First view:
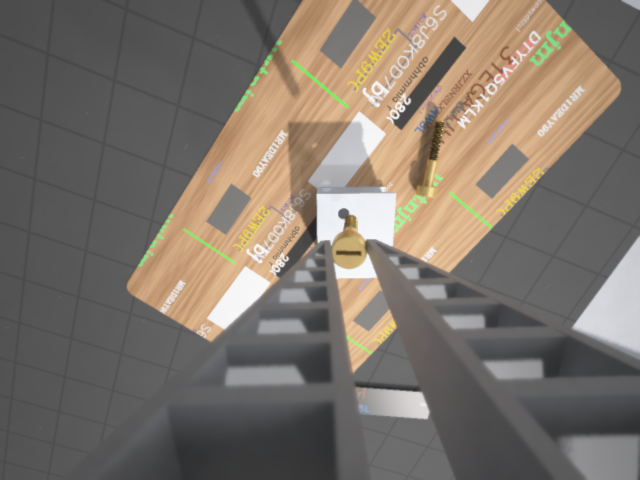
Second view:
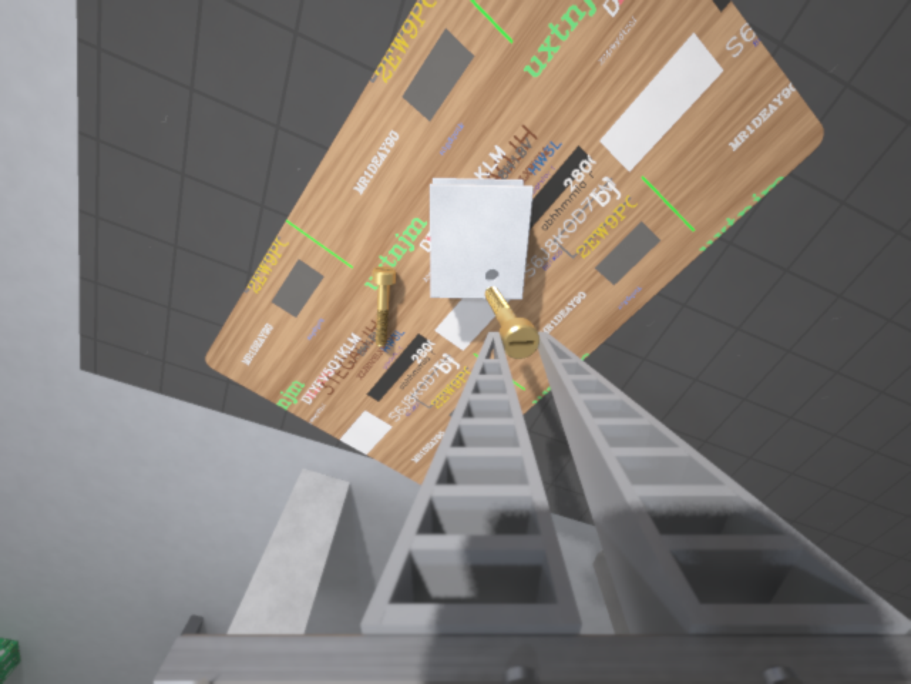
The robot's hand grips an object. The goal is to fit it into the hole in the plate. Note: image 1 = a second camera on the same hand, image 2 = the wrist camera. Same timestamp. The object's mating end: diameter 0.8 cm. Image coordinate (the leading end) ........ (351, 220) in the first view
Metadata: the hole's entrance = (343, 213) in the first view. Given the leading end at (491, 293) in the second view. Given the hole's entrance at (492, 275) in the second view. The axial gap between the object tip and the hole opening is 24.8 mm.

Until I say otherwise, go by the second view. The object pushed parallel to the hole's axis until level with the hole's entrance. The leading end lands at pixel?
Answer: (487, 277)

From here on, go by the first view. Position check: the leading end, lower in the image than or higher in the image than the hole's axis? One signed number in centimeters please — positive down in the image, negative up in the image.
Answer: -0.11

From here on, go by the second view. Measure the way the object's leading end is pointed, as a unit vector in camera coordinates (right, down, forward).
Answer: [-0.13, -0.44, 0.89]

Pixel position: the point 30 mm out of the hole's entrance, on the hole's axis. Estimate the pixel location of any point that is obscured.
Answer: (497, 294)

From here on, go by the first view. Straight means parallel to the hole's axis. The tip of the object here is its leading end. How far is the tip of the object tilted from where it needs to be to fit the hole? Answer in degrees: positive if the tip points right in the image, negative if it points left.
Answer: +7°

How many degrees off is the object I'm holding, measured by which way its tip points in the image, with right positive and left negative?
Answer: 7°

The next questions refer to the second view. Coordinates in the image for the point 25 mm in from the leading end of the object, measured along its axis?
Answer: (503, 312)

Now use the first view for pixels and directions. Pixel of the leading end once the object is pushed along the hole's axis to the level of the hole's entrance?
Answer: (347, 212)

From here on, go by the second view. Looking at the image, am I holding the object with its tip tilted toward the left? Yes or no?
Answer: Yes

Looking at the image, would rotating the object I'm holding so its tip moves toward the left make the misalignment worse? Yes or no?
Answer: Yes
